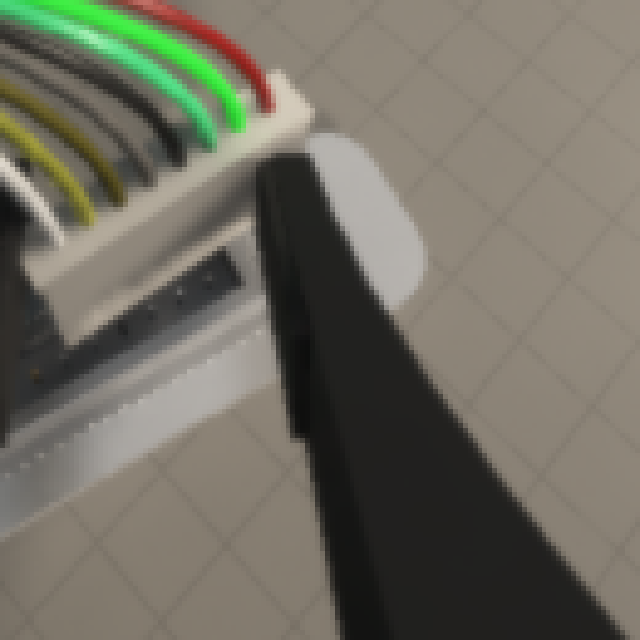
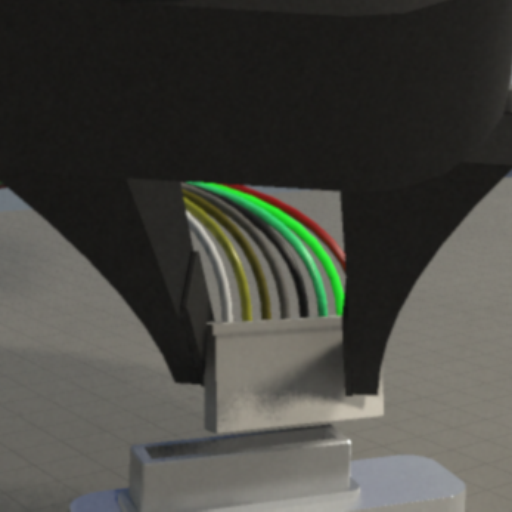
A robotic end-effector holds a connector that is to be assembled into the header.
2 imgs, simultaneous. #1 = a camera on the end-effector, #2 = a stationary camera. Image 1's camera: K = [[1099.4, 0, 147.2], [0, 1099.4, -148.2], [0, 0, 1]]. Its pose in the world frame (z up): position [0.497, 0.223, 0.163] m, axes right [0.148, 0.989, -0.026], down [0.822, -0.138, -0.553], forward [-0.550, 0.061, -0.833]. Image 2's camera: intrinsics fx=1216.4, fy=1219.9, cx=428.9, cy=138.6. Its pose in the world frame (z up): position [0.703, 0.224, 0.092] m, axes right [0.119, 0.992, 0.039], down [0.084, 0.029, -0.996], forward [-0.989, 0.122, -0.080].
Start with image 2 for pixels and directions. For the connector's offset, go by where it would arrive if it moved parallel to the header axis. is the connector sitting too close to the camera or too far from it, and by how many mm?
too far from the camera, 8.5 mm
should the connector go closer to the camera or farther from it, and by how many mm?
closer to the camera, 8.5 mm
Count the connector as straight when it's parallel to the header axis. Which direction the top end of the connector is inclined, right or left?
It is inclined to the left.
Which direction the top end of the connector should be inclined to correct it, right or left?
It should be inclined to the right.
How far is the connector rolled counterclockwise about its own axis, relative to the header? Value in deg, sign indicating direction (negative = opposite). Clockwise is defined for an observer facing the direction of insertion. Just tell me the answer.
+5
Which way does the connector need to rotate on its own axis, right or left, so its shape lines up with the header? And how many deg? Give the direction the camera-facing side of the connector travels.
5° left
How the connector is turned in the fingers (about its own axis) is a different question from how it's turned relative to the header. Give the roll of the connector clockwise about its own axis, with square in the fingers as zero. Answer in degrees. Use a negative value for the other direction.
-31
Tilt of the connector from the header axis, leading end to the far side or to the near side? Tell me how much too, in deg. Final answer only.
9° to the near side
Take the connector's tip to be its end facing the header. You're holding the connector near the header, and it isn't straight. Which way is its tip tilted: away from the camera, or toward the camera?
toward
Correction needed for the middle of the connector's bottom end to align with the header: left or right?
left
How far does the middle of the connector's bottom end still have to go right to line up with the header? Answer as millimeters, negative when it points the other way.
-10.5
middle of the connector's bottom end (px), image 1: x=177, y=246
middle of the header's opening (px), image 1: x=106, y=329
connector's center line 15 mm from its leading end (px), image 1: x=168, y=195
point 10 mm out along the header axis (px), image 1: x=101, y=313
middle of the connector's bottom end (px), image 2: x=296, y=423
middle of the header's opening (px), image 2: x=242, y=442
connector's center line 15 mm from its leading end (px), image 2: x=295, y=348
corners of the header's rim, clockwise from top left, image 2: x=143, y=447, x=325, y=427, x=337, y=438, x=151, y=459
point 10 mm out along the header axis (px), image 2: x=243, y=392
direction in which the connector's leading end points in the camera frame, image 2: [0.02, 1.00, -0.08]
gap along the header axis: 1.2 mm
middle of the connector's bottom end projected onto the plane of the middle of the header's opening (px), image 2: x=296, y=428
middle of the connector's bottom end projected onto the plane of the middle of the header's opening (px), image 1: x=177, y=248
